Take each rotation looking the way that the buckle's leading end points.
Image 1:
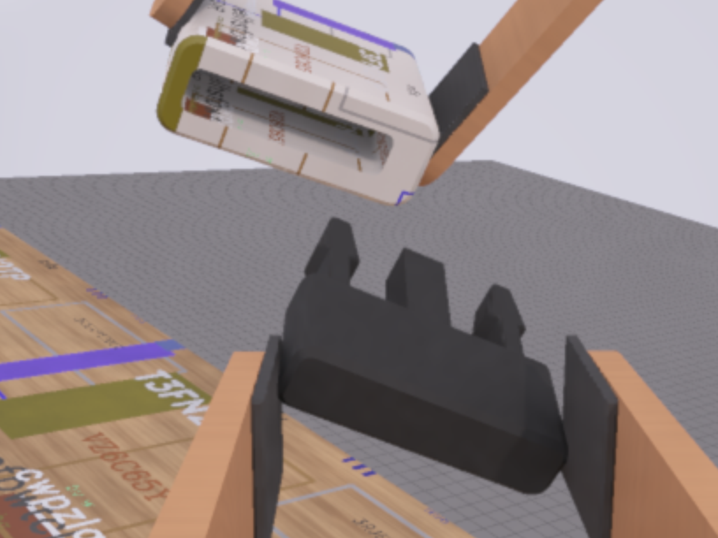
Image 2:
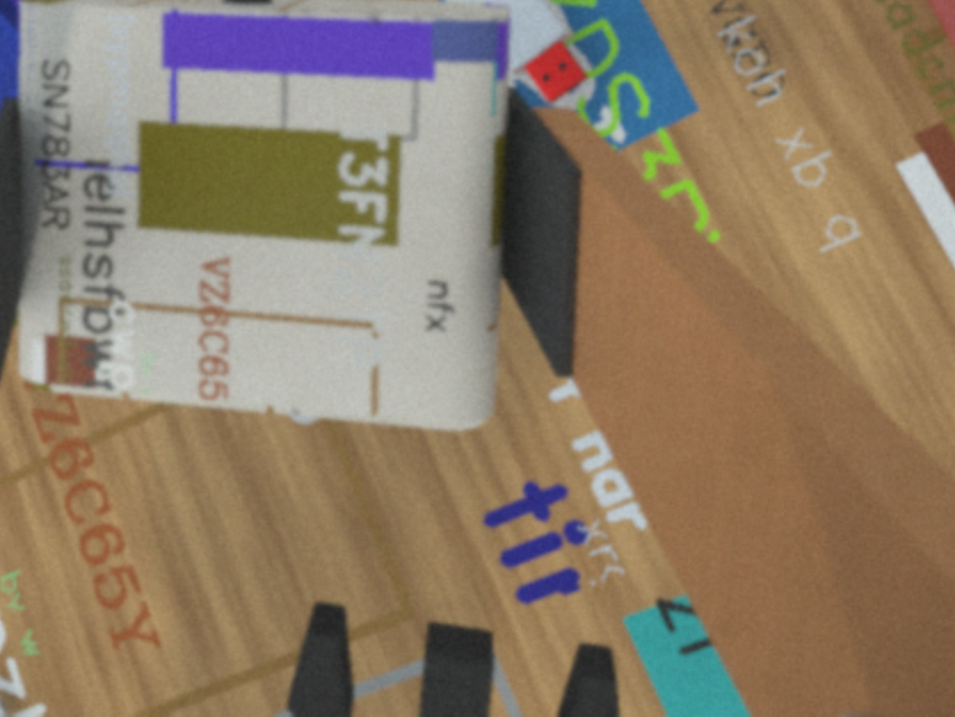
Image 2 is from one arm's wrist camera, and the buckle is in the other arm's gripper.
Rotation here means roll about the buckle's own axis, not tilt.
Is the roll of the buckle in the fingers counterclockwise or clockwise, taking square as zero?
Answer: clockwise
